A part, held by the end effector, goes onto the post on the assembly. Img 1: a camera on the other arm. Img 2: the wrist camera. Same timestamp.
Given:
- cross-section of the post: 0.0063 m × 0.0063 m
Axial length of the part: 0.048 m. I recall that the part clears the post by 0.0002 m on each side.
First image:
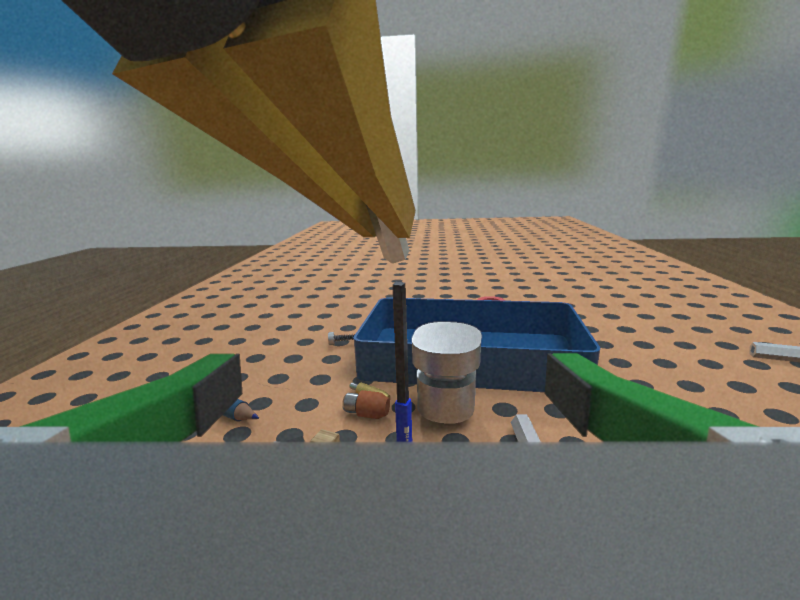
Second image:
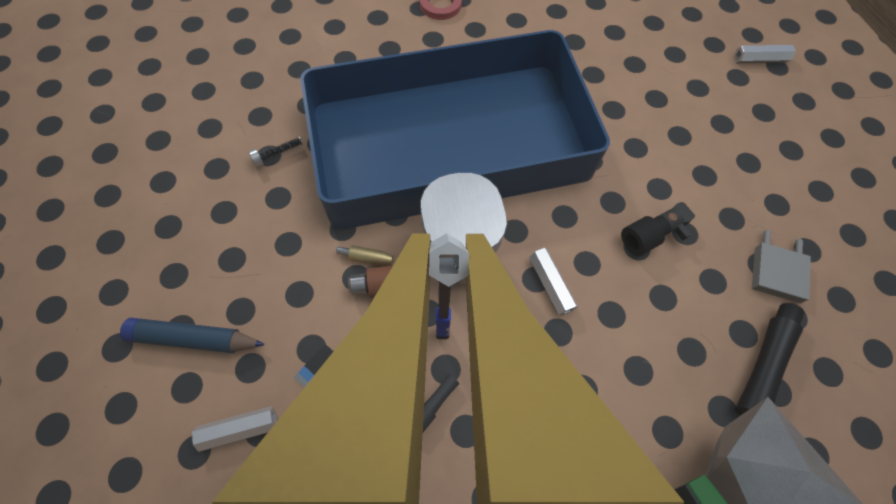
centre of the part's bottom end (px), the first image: (396, 254)
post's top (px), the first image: (398, 283)
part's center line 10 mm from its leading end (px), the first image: (392, 241)
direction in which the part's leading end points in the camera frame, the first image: [0.22, 0.67, 0.71]
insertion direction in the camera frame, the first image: [0.03, 0.94, 0.33]
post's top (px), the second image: (445, 263)
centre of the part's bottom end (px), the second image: (446, 250)
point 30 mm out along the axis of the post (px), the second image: (447, 235)
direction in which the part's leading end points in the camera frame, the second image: [-0.02, -0.10, 1.00]
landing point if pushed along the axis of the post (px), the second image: (445, 266)
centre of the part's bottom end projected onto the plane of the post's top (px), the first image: (397, 284)

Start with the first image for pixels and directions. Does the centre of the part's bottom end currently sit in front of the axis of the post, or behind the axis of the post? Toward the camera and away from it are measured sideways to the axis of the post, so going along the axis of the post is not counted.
in front

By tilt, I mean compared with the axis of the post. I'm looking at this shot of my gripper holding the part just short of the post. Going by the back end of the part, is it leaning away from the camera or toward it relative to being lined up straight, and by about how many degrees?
Toward the camera, 27.4°

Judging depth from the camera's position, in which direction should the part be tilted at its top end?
Away from the camera's position

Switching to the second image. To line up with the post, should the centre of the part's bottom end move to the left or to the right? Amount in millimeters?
0 mm

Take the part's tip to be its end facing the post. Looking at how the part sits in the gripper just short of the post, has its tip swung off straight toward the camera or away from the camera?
Its tip has swung 29.5° away from the camera.

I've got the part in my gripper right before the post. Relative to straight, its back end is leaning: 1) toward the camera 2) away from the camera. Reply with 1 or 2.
1
